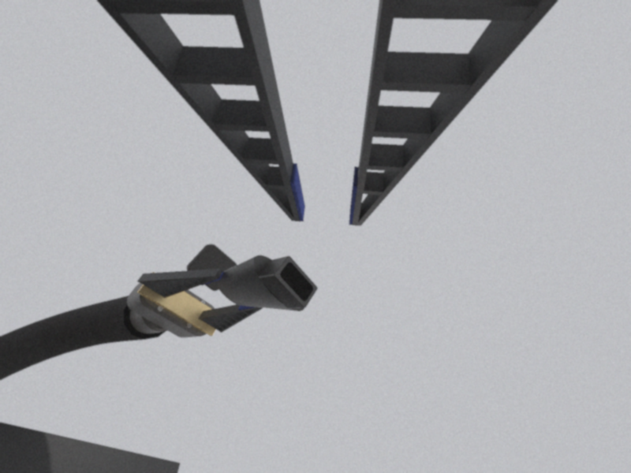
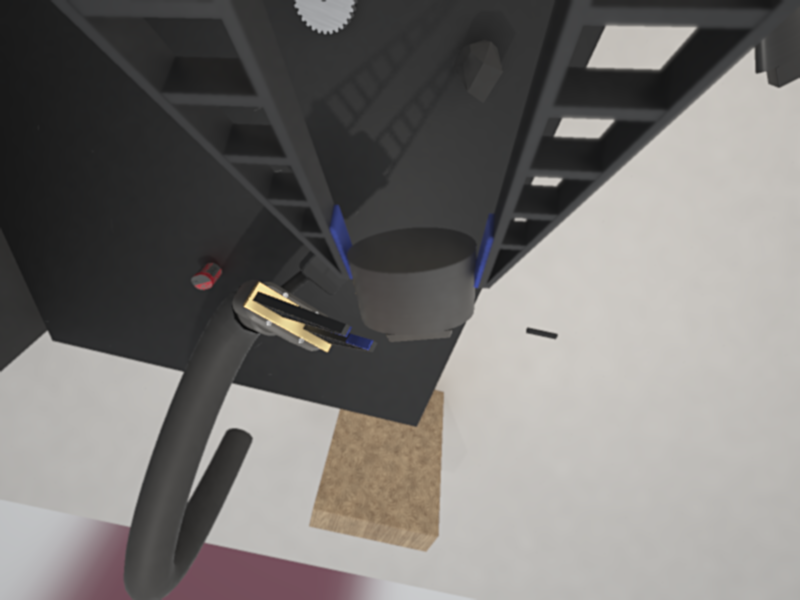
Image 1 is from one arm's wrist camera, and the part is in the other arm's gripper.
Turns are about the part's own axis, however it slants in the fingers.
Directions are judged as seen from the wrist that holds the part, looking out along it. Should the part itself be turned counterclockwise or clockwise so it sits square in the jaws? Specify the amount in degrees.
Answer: clockwise, 9°
